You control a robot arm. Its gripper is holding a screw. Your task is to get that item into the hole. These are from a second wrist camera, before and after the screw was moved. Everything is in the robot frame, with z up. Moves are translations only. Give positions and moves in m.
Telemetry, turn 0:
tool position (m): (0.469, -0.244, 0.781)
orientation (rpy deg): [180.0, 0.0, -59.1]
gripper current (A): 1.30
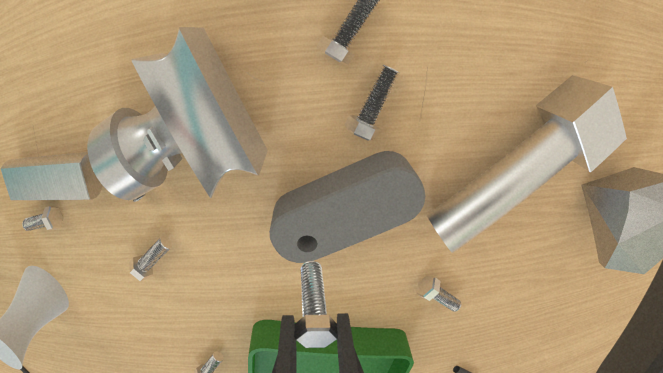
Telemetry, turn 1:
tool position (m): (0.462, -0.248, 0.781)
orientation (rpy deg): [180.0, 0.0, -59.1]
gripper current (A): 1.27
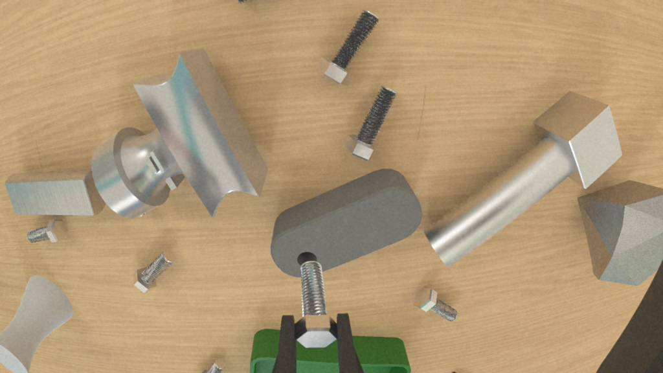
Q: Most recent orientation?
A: [180.0, 0.0, -59.1]
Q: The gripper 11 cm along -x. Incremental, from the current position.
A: (-0.110, 0.000, 0.000)
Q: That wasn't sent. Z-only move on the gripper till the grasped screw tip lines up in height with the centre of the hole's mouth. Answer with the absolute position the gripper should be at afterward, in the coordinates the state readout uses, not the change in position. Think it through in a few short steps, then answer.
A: Now at (0.462, -0.248, 0.781)
Move by (0.000, 0.000, -0.022)
x: 0.462 + 0.000 = 0.462
y: -0.248 + 0.000 = -0.248
z: 0.781 - 0.022 = 0.759
So: (0.462, -0.248, 0.759)
